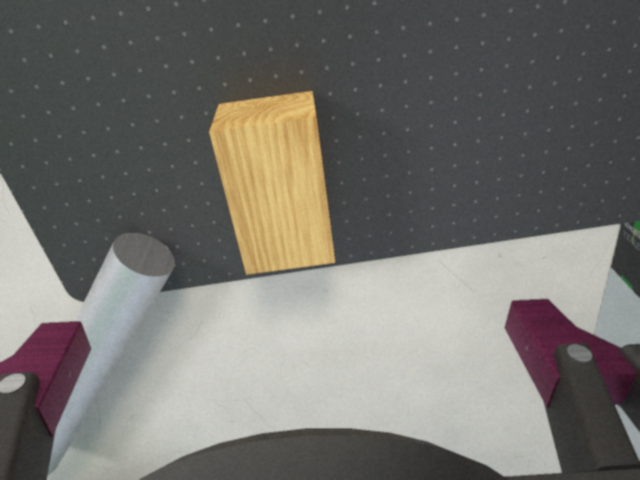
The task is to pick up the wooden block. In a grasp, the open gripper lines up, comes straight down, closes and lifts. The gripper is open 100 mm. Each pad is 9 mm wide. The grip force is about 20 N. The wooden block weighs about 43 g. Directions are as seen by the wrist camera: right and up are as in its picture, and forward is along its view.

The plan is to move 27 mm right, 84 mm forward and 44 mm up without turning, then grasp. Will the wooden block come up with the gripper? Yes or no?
No

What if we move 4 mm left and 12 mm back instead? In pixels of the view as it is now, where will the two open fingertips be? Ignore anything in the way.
(40, 347) and (510, 323)

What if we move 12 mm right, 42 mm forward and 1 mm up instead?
(186, 307) and (493, 293)
